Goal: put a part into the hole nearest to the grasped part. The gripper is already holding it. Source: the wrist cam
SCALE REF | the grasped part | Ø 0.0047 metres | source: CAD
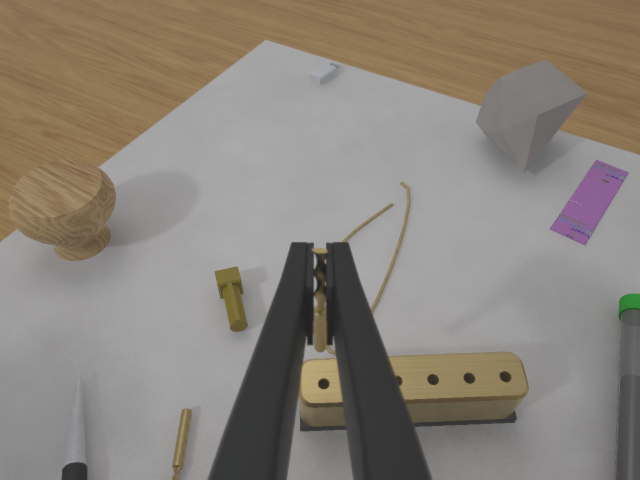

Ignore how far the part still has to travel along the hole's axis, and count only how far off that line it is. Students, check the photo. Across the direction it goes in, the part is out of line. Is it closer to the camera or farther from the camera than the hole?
Farther

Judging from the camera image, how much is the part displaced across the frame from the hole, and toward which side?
2 mm toward the left

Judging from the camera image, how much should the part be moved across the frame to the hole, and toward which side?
2 mm toward the right

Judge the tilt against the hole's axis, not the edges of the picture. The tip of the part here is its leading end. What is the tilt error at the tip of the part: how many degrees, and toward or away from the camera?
4° toward the camera

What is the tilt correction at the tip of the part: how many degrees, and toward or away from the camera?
4° away from the camera

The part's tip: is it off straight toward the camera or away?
Toward, by 4°.
